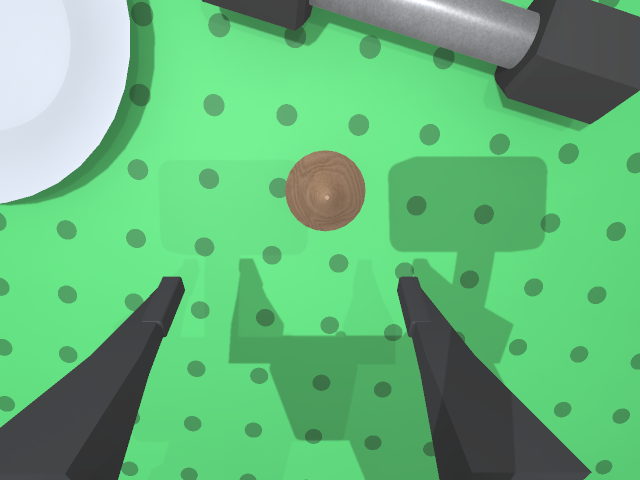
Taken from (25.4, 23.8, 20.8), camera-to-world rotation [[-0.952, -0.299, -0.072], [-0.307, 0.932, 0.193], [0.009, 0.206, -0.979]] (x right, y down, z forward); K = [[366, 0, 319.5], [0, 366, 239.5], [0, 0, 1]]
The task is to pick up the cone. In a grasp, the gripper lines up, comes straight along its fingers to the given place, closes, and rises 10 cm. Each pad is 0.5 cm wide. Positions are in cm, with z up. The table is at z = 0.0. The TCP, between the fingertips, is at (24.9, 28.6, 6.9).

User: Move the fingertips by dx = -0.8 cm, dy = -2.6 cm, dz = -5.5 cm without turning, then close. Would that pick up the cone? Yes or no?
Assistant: No

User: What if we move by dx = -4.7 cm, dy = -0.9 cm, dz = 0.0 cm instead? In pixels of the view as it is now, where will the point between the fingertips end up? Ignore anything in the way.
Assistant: (409, 296)

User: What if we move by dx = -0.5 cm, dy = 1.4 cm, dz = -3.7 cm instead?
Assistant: (296, 287)
